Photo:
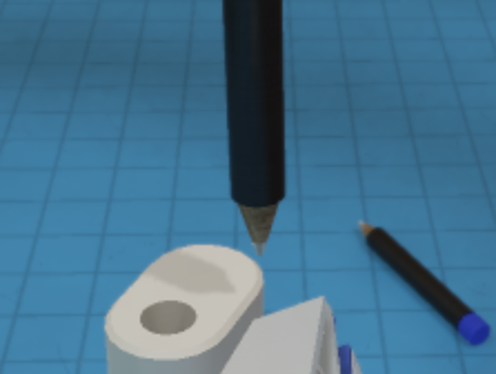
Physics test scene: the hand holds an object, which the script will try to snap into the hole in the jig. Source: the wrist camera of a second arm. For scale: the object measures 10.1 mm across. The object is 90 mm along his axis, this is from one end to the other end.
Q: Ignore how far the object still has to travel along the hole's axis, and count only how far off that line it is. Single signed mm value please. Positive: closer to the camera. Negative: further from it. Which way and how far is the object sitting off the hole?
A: -3

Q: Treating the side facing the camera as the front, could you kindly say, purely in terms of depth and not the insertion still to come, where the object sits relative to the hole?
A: Behind it

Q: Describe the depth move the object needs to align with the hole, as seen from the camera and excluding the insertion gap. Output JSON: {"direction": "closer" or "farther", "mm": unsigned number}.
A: {"direction": "closer", "mm": 3}

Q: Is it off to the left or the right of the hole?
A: right

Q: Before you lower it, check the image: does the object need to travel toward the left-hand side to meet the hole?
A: Yes

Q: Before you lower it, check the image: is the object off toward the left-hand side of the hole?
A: No
